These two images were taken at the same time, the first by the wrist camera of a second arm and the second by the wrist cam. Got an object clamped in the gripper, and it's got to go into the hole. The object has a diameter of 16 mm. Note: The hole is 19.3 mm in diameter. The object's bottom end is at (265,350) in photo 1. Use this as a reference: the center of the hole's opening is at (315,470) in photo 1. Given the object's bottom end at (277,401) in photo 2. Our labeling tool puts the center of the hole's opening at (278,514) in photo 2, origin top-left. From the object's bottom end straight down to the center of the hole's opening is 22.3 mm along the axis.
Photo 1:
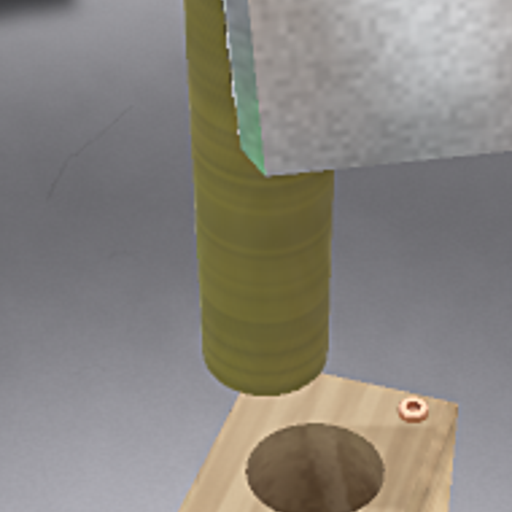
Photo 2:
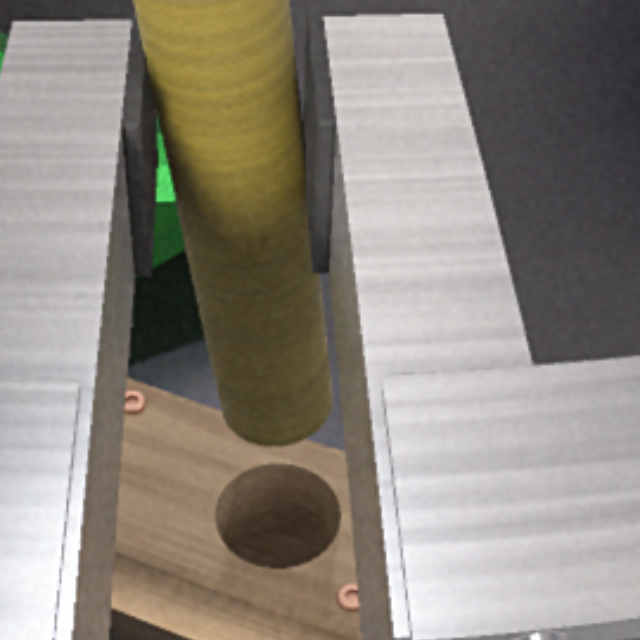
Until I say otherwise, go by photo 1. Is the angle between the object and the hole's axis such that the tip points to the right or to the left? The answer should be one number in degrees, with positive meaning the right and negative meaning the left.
-1
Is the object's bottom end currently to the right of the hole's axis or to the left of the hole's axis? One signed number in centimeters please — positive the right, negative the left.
-0.65
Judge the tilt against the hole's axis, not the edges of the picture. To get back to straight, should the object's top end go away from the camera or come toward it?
Away
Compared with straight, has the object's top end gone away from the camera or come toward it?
Toward
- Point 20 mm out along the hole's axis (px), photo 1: (316,359)
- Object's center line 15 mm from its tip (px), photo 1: (264,262)
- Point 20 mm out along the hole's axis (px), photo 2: (280,447)
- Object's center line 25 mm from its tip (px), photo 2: (259,293)
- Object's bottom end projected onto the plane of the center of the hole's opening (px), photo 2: (275,479)
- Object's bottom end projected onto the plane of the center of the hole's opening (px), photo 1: (268,475)
